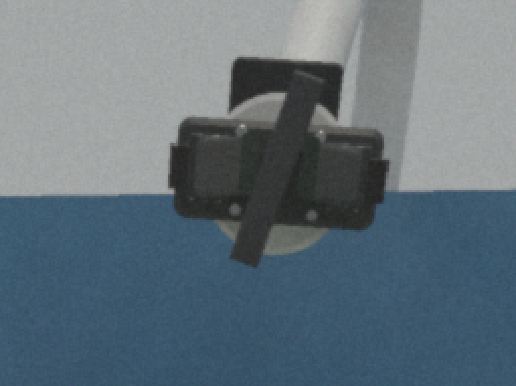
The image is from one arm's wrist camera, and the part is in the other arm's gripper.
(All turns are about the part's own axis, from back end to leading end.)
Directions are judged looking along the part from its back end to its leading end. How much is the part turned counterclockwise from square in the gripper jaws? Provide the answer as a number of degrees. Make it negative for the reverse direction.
15
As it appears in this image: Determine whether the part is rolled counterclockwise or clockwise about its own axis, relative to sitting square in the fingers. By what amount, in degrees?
Clockwise, 15°
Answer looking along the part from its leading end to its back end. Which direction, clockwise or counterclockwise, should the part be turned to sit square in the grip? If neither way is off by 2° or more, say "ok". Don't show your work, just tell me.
Counterclockwise
